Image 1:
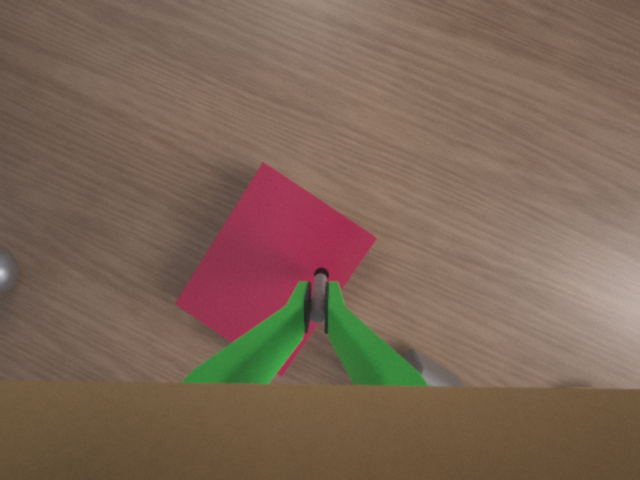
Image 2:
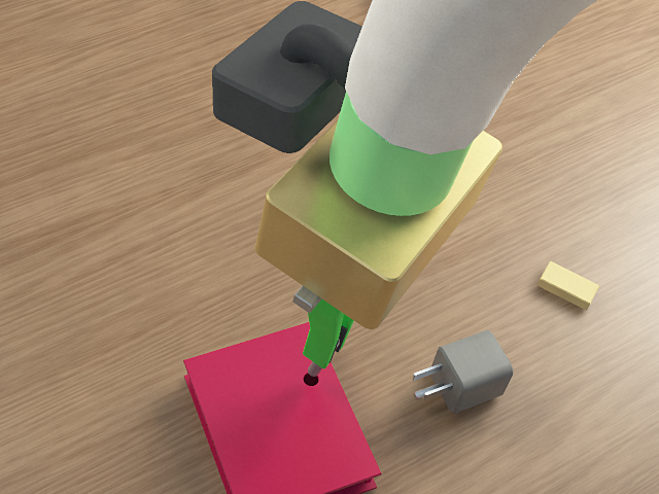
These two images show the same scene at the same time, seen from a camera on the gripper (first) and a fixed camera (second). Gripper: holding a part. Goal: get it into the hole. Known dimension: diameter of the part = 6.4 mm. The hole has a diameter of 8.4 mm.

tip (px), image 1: (320, 279)
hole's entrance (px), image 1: (321, 274)
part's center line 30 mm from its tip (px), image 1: (318, 306)
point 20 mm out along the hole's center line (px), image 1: (318, 282)
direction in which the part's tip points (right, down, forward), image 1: [0.04, -0.28, 0.96]
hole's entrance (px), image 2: (311, 379)
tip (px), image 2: (313, 370)
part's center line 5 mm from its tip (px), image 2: (316, 367)
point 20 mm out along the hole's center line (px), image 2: (314, 360)
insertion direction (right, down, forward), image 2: [-0.08, 0.57, 0.82]
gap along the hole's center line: 9 mm
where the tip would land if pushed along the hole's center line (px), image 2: (312, 379)
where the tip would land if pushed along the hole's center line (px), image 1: (321, 275)
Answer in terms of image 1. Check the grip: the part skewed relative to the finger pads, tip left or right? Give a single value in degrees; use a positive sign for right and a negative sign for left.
0.2
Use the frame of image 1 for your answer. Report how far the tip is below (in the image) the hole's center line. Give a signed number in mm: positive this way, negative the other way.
0
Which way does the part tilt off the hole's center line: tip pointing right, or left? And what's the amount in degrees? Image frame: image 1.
left, 2.1 deg
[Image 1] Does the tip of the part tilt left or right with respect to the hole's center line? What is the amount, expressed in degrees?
left, 2.1 deg
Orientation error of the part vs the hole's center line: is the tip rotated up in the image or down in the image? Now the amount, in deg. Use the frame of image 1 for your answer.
up, 11.4 deg
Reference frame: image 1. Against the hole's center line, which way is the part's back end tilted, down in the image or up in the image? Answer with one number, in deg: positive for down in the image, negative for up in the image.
11.4
